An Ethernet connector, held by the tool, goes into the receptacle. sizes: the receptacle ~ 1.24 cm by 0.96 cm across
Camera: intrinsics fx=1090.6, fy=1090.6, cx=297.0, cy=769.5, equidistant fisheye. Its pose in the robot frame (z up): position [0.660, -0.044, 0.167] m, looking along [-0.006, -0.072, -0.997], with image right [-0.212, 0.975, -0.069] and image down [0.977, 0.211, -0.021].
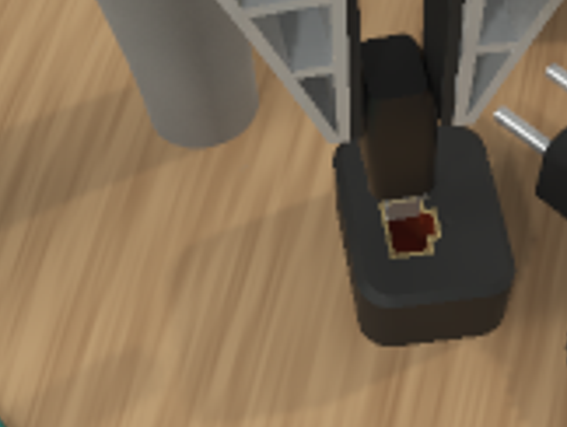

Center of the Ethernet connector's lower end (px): (398, 193)
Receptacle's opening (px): (406, 227)
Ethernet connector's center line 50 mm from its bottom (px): (392, 73)
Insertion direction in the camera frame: [0.07, 0.02, 1.00]
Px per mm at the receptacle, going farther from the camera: 4.1
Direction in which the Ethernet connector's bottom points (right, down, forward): [0.10, -0.12, 0.99]
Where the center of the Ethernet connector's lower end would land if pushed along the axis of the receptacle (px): (397, 214)
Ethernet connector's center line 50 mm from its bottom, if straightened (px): (402, 39)
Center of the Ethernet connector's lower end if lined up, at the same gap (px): (407, 206)

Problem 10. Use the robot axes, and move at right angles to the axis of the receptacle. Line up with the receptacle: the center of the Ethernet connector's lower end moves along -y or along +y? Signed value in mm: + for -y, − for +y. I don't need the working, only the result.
-2.4

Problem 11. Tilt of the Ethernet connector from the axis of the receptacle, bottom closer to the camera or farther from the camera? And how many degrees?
Farther, 8 degrees

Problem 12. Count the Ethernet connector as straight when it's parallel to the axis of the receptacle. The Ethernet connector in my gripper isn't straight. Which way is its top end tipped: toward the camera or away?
Toward the camera.

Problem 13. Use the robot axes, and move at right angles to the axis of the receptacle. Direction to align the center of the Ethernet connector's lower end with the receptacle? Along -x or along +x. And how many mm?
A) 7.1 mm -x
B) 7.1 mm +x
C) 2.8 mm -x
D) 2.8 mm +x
D

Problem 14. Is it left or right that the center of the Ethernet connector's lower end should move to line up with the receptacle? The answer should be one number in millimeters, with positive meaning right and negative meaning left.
+1.9

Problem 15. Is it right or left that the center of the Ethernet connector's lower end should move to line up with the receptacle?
Right

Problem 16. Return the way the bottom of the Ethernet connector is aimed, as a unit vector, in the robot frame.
[-0.14, 0.00, -0.99]

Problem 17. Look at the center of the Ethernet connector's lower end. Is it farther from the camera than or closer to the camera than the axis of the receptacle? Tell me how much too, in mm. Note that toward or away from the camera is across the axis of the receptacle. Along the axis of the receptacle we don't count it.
Farther, 3.1 mm

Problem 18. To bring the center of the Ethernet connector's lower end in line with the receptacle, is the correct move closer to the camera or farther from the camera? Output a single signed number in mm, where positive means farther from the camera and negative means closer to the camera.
-3.1

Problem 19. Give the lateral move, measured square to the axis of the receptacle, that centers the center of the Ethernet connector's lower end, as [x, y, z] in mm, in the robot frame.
[2.8, 2.4, 0.0]
